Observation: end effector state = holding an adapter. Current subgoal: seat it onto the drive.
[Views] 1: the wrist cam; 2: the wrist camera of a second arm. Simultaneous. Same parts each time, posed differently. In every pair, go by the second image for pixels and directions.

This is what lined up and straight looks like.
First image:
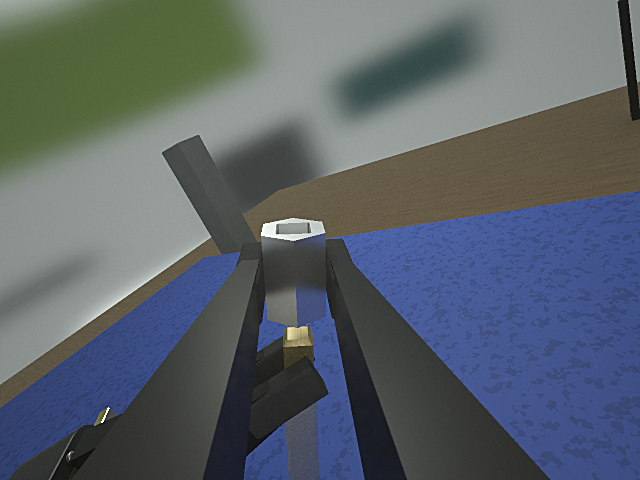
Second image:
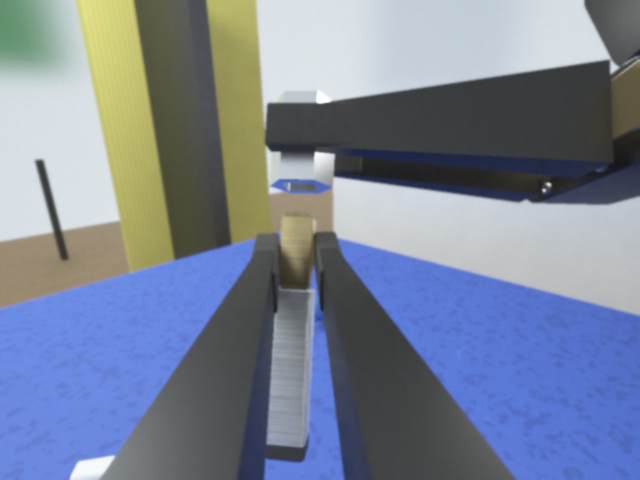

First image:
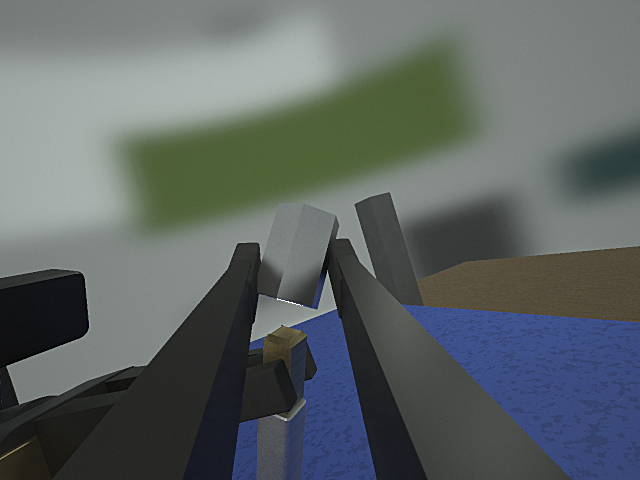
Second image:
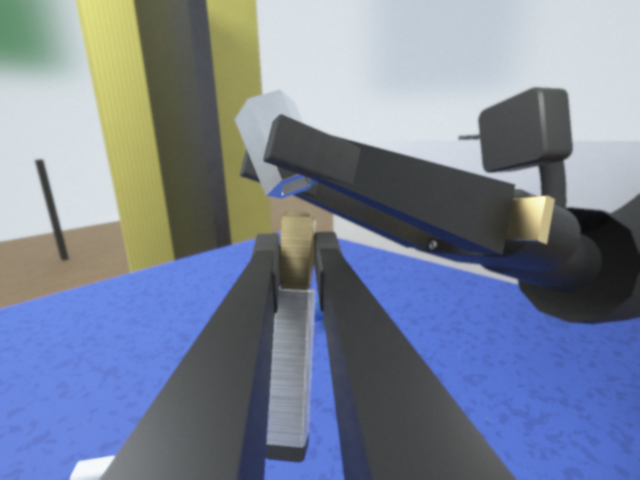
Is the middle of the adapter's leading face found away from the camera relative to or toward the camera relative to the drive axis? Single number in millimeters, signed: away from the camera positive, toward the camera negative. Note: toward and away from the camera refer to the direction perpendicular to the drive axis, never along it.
-1.3
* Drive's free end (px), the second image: [299, 214]
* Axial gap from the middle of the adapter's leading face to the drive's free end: 11.9 mm

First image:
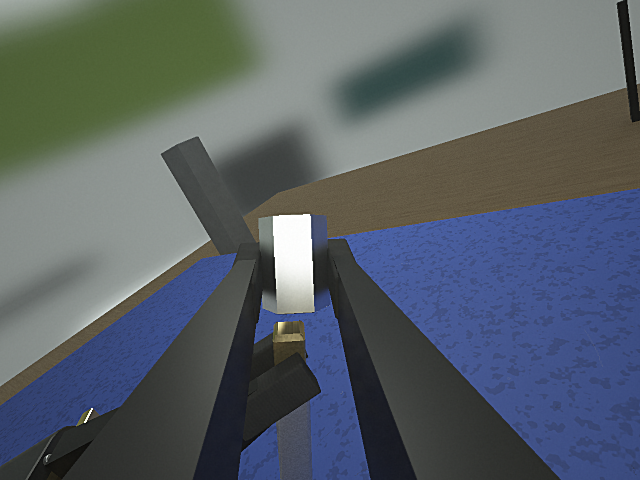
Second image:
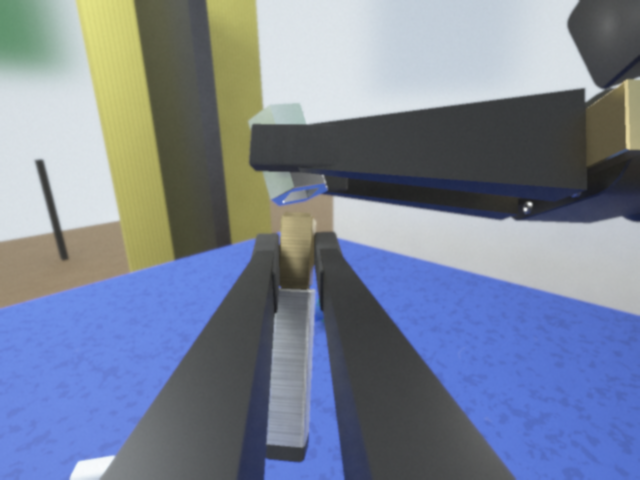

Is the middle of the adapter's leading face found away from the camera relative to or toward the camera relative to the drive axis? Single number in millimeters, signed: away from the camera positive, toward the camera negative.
3.6
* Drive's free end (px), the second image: [299, 214]
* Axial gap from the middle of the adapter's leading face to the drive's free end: 8.8 mm

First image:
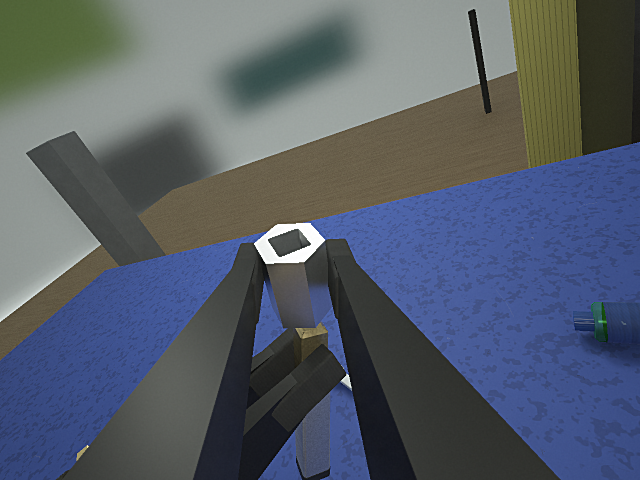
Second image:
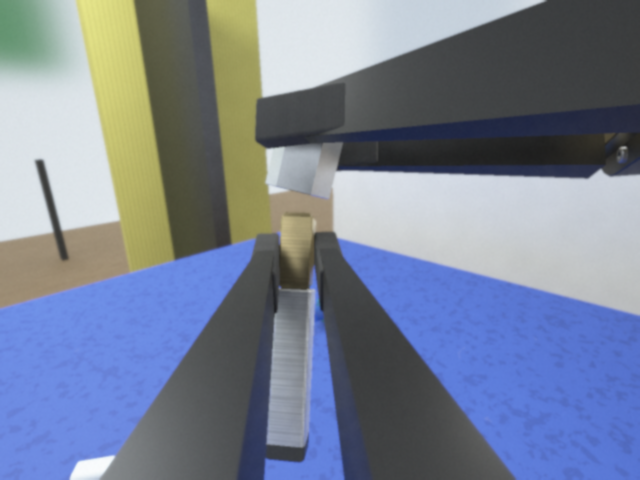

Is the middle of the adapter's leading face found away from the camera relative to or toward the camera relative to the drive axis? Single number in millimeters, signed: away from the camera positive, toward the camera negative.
-2.8
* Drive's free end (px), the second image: [299, 214]
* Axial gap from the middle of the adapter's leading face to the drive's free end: 8.8 mm
